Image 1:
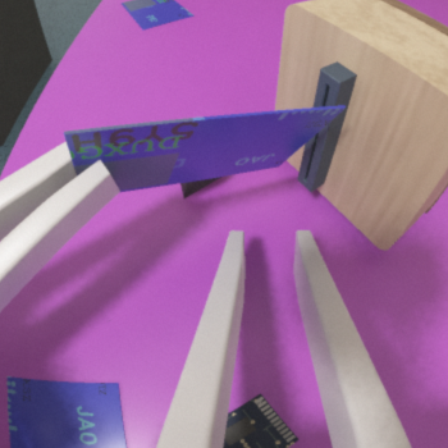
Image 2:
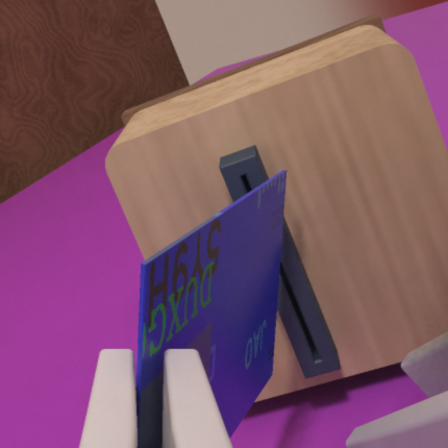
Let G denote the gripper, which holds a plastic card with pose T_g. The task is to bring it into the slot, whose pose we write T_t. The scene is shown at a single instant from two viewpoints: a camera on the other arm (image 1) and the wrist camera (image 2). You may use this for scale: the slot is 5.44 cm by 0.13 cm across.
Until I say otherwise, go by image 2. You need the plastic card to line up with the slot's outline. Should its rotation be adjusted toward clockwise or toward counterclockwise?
It should be adjusted toward counterclockwise.
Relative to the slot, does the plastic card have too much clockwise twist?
Yes.
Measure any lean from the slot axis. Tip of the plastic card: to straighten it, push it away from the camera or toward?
Toward
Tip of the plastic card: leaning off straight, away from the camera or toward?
Away
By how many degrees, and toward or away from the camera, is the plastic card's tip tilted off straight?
8 degrees, away from the camera.
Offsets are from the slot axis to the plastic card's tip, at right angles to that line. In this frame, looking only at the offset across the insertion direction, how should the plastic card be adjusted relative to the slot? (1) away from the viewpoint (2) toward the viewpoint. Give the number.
1
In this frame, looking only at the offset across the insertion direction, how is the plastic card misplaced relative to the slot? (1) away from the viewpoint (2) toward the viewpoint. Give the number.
2
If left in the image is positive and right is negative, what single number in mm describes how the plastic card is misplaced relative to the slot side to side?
+0.9 mm
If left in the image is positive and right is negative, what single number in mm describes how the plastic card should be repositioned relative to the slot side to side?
-0.9 mm
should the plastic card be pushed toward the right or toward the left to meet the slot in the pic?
toward the right
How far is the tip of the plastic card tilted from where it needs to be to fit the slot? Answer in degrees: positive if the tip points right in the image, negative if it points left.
+16°
